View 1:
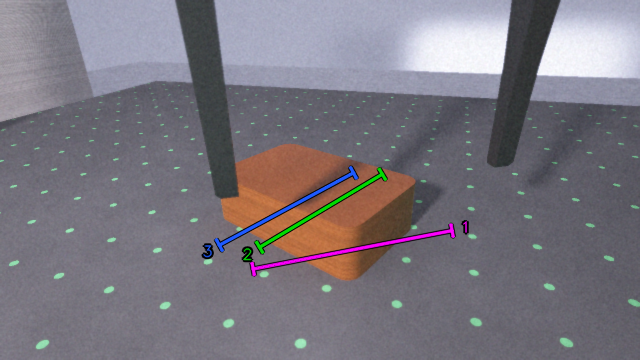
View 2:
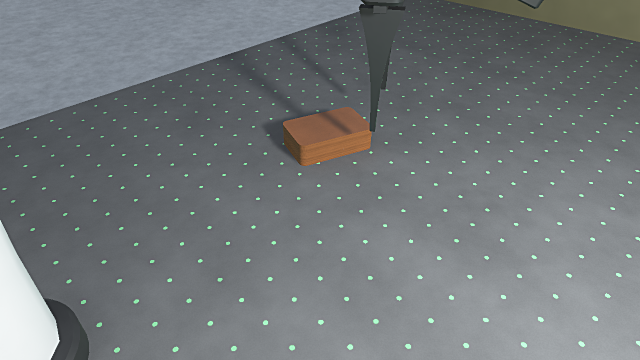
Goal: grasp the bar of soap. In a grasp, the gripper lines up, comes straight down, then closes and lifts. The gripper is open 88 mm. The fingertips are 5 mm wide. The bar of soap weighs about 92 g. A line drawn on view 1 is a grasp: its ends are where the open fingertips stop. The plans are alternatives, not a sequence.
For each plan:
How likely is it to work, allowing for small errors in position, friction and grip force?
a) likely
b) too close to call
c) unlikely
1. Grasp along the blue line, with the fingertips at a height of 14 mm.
a
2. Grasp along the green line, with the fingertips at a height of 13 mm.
a
